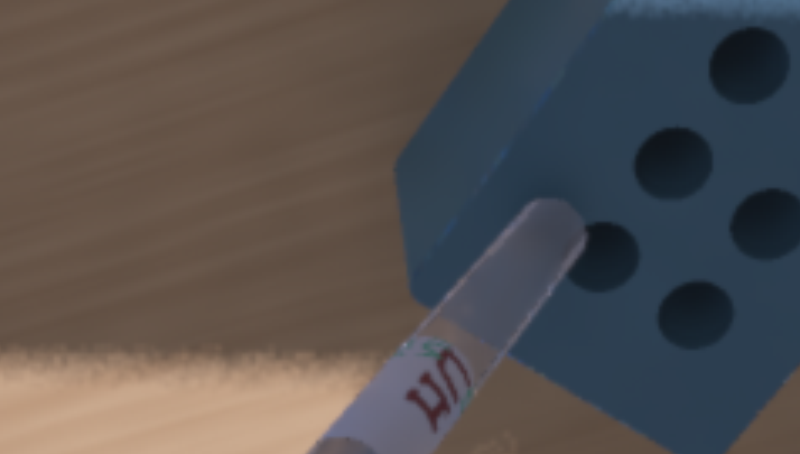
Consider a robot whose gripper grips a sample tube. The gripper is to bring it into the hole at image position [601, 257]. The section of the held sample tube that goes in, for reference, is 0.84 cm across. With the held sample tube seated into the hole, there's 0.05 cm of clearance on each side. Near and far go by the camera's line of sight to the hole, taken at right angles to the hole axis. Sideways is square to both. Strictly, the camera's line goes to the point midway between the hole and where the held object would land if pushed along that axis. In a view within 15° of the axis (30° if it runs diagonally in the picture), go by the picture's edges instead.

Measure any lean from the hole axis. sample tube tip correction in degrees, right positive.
-22
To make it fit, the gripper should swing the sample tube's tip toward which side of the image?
Left
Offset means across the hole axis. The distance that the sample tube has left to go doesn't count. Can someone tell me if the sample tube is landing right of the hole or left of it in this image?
It's landing left of it.
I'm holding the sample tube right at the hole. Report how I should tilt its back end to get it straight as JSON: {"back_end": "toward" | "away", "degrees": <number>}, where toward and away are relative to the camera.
{"back_end": "away", "degrees": 10}
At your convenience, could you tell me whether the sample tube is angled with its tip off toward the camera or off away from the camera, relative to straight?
Away
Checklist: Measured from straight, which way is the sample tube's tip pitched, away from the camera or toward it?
The tip is pitched 10° away from the camera.
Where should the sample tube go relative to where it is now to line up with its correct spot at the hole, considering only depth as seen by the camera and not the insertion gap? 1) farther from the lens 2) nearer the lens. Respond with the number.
1
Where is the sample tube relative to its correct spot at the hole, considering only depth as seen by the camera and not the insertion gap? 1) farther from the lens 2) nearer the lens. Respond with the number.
2
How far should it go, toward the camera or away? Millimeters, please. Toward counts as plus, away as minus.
-6.5 mm
